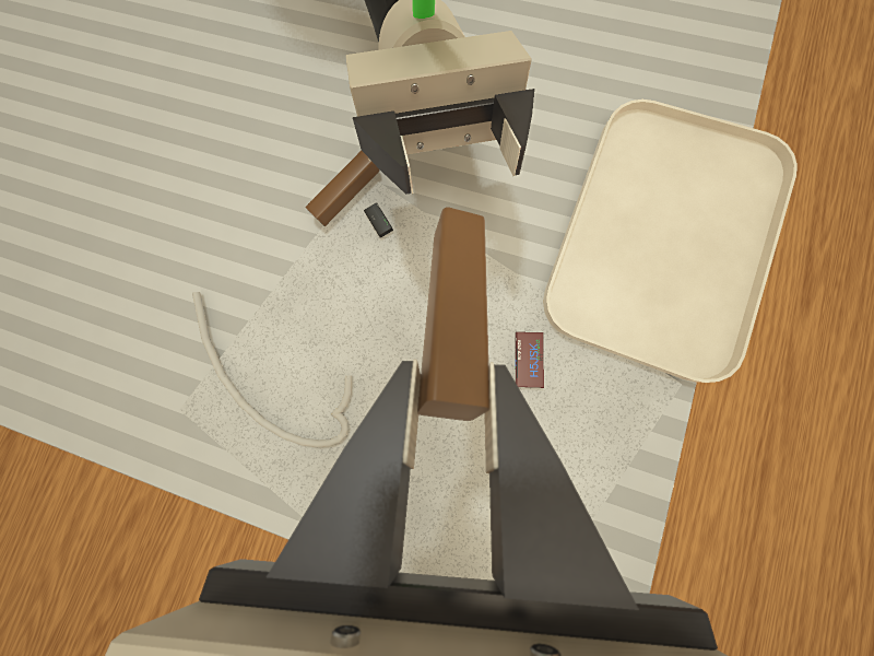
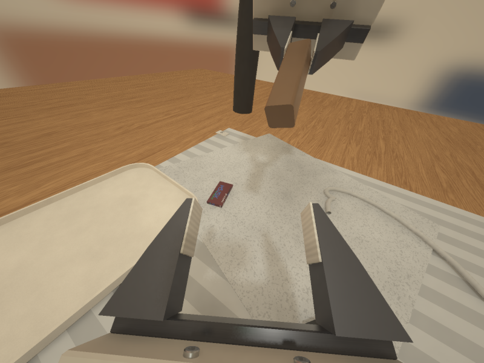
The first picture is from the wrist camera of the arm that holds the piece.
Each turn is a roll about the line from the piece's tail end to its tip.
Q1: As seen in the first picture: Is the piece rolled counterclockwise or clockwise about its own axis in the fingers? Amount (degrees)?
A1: Clockwise, 16 degrees
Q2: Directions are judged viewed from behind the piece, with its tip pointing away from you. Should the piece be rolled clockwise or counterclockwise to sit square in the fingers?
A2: Counterclockwise
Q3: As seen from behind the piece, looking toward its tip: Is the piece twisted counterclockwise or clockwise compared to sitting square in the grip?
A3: Clockwise
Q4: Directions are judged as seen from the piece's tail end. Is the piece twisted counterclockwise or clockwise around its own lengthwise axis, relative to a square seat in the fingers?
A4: Clockwise
